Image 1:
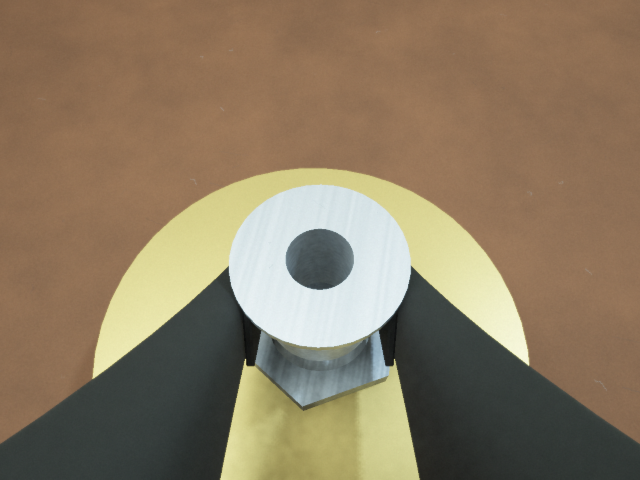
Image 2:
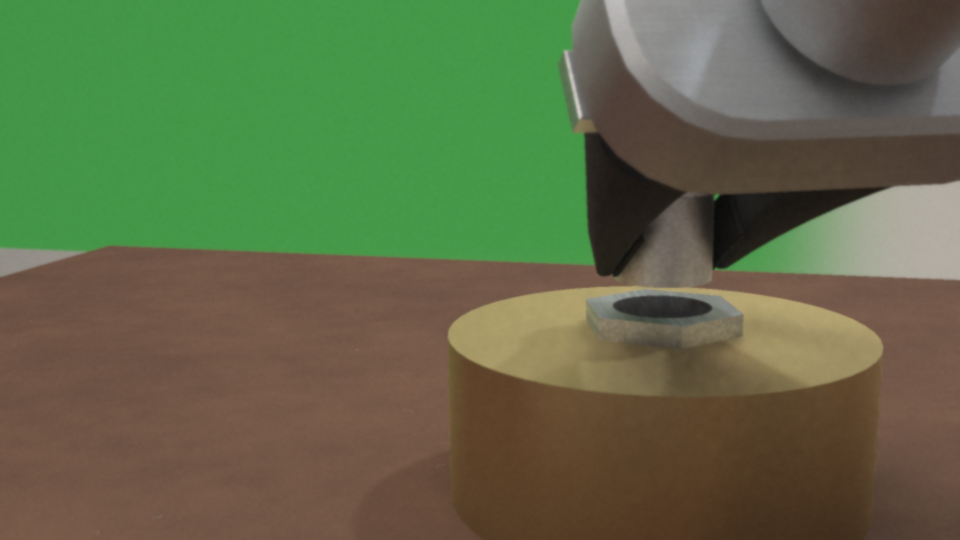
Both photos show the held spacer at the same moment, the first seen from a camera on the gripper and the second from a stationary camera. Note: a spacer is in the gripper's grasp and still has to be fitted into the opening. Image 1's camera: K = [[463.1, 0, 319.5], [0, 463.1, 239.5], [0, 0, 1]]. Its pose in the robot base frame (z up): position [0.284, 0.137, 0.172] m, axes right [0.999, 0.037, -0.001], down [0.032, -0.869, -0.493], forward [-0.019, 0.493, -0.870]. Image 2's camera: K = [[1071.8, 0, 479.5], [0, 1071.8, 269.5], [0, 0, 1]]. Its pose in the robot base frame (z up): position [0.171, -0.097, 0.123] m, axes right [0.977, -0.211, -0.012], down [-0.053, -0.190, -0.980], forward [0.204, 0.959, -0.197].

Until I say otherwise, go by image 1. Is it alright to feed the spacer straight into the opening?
Yes. It's lined up and straight, so slide it straight in.
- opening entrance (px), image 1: (320, 318)
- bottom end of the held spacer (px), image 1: (320, 307)
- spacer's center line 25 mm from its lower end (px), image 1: (319, 263)
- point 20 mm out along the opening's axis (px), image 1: (320, 288)
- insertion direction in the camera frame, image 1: [0.00, 0.49, 0.87]
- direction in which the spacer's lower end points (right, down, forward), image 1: [0.00, 0.49, 0.87]
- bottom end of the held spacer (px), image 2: (662, 277)
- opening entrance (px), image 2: (662, 306)
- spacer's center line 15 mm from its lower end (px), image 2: (663, 224)
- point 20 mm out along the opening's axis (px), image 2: (663, 236)
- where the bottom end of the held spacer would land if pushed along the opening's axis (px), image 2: (662, 306)
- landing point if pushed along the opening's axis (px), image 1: (320, 318)
